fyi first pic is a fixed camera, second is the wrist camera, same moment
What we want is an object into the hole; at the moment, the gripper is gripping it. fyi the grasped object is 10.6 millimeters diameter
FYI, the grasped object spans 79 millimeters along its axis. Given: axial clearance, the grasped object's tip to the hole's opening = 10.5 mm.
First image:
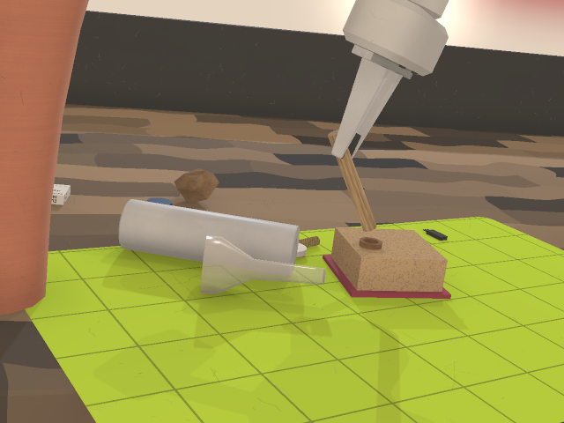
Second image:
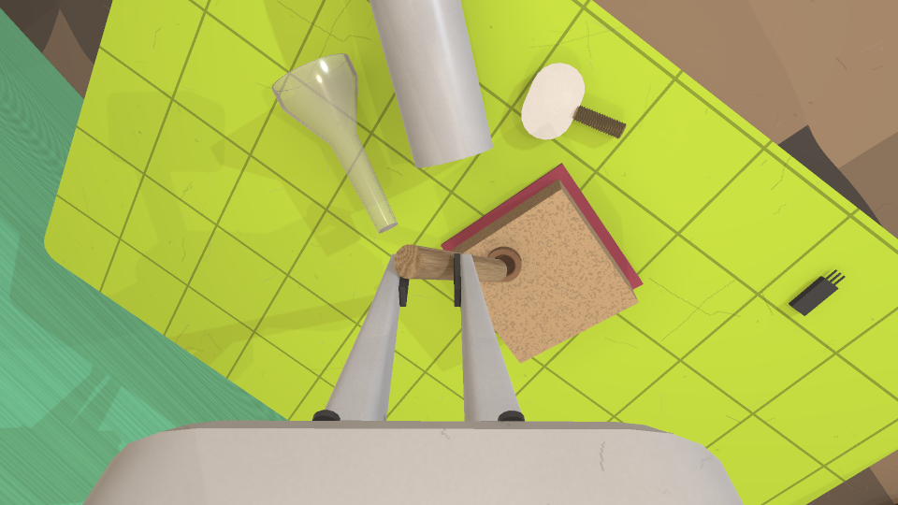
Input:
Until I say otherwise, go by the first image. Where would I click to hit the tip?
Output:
(369, 228)
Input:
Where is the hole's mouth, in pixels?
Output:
(371, 241)
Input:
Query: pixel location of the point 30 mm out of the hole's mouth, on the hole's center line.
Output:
(376, 203)
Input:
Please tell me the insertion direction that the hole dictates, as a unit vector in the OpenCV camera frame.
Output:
[-0.11, 0.95, 0.29]
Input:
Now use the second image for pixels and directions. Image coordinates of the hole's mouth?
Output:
(503, 265)
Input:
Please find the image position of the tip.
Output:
(496, 270)
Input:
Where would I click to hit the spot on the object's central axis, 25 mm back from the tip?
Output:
(476, 268)
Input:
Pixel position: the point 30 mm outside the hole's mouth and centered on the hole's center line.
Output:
(498, 291)
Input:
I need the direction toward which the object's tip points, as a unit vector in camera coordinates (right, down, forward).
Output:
[0.43, 0.07, 0.90]
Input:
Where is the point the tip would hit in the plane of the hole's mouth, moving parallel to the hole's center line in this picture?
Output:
(498, 262)
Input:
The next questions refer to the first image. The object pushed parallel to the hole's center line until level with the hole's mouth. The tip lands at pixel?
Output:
(367, 241)
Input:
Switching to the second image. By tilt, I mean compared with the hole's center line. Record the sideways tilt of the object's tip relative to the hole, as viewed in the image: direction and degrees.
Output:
Right, 19°
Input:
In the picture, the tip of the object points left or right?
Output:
right
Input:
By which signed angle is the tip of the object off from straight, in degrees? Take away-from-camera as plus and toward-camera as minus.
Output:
+21°
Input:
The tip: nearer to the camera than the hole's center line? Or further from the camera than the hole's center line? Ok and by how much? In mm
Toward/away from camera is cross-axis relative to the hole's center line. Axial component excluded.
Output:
1.2 mm nearer
